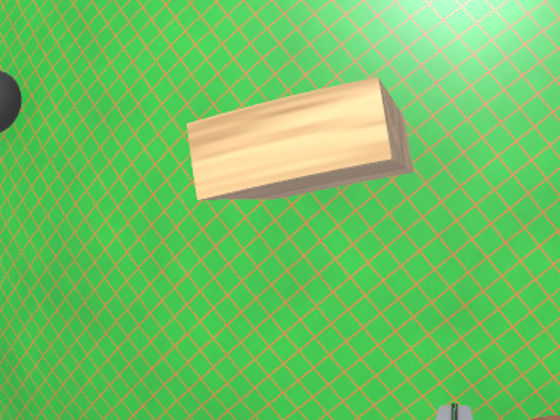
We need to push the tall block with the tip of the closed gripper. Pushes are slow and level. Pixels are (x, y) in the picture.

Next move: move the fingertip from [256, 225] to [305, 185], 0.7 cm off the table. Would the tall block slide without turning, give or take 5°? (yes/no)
no
